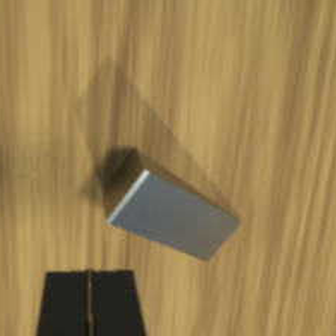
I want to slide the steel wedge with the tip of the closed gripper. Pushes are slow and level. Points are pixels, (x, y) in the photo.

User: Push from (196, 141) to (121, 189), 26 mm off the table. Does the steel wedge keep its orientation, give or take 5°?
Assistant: No.
